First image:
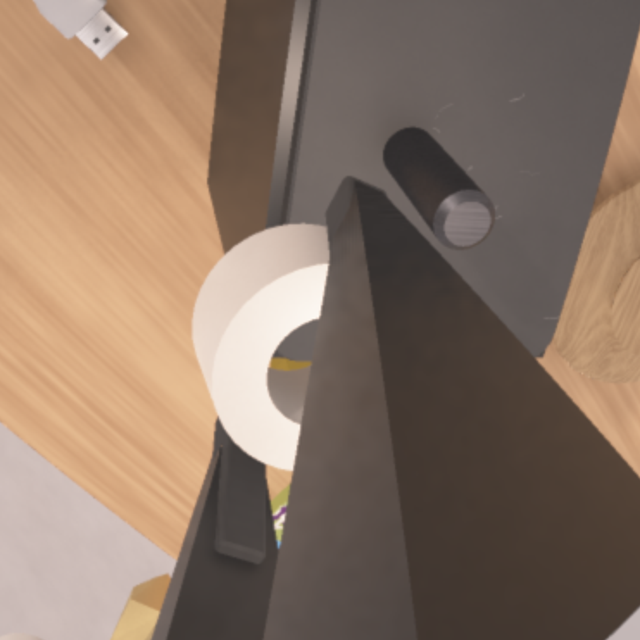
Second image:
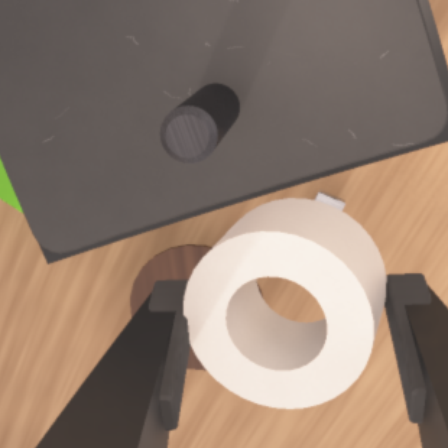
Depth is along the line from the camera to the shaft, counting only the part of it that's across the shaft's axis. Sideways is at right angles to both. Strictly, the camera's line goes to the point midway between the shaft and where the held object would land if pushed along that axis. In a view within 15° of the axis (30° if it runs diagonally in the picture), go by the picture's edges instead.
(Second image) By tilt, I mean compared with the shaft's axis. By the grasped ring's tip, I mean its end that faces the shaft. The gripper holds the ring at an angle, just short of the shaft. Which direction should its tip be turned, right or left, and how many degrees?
Left, 8.7 degrees
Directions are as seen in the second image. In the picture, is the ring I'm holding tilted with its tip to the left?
No
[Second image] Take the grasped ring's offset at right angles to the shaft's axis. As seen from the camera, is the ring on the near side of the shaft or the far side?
far
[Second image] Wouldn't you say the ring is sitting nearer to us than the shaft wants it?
No
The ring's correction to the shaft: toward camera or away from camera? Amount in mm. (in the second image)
Toward camera, 14.2 mm.
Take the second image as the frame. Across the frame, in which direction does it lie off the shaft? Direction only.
right
